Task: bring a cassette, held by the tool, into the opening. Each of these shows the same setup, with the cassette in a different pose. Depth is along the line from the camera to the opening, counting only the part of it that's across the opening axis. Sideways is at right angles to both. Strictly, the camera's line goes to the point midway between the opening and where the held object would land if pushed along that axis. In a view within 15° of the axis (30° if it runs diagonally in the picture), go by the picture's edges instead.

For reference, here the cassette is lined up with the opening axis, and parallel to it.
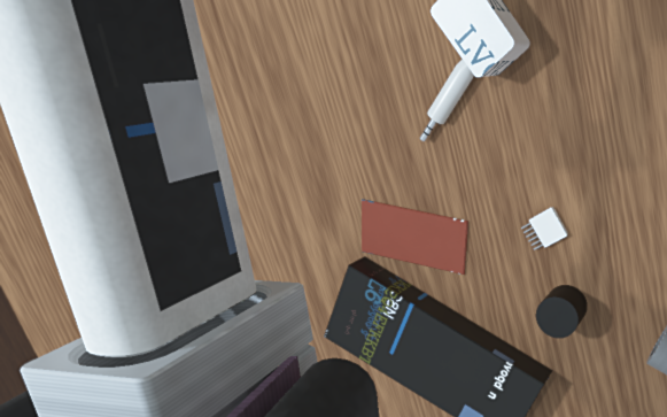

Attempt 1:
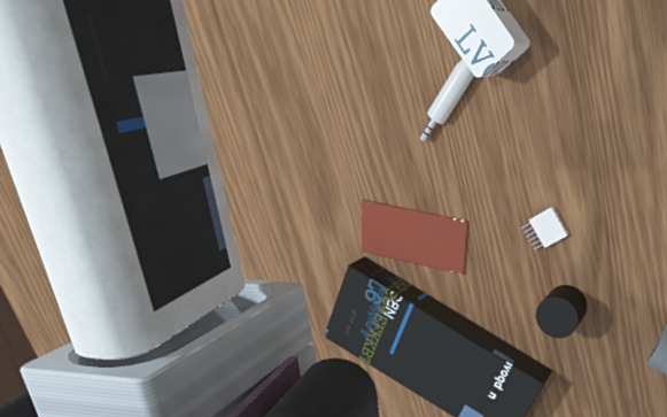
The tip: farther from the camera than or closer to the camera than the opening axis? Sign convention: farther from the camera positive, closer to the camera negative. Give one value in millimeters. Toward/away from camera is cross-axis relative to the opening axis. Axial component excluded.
-2

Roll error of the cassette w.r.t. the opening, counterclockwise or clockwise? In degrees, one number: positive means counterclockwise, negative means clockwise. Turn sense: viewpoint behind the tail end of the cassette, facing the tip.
3

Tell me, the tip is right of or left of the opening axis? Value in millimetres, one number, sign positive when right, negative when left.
-1

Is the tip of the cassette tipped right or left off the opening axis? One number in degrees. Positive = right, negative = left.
0

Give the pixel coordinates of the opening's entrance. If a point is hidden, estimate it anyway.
(181, 319)

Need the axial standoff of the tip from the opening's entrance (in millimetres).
1 mm

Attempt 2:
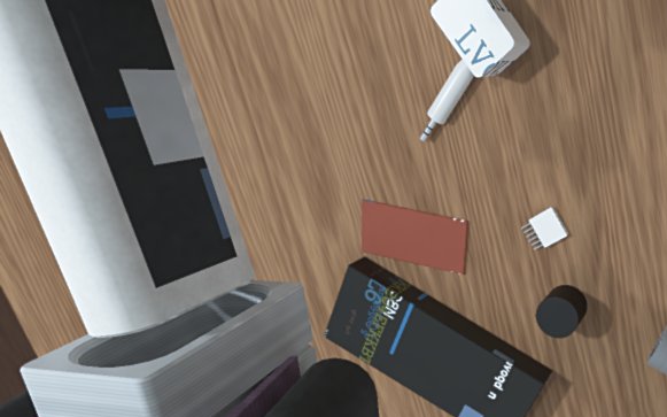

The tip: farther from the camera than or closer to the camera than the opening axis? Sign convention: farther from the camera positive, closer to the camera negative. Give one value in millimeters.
3

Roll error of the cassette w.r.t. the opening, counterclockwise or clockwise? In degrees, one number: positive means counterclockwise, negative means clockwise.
0

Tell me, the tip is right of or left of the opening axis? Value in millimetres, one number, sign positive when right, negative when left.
1

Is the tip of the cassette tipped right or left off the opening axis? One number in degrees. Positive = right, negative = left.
5

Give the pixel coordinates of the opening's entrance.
(181, 319)

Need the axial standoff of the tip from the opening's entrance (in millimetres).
1 mm
